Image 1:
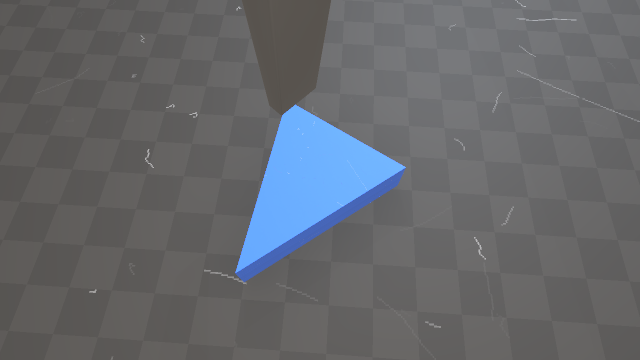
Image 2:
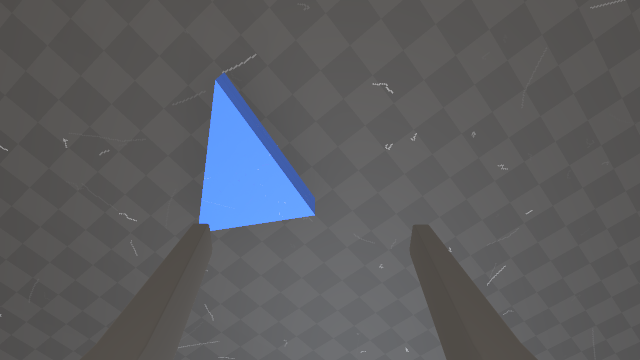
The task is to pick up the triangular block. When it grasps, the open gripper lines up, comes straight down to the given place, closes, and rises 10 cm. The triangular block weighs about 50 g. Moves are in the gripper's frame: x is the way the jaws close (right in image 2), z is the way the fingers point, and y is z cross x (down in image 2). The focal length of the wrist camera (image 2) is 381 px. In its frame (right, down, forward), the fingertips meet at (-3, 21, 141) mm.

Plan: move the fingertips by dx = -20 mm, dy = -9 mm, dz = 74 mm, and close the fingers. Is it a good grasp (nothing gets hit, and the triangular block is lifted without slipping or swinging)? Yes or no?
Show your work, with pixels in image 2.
Open fingertips: (204, 143) and (343, 144)
Their height above the table: 12 mm
Way in: clear.
The fingers overlap it by 8 mm from their tips.
Width at the pads: 33 mm
Once gripped, the pads press on it about 25° from head-on.
Weight: about 50 g
Center of mass: (246, 173), 18 mm horizontally from the middle of where it's gripped
The pads can hold that.
Answer: Yes

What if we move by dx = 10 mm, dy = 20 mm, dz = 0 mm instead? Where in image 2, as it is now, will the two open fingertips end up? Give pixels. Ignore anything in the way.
(243, 280) and (431, 280)

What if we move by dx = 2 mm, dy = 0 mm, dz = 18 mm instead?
(226, 212) and (406, 213)

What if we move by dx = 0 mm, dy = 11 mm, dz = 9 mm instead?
(218, 246) and (402, 247)

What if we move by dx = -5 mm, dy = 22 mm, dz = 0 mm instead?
(203, 283) and (391, 283)
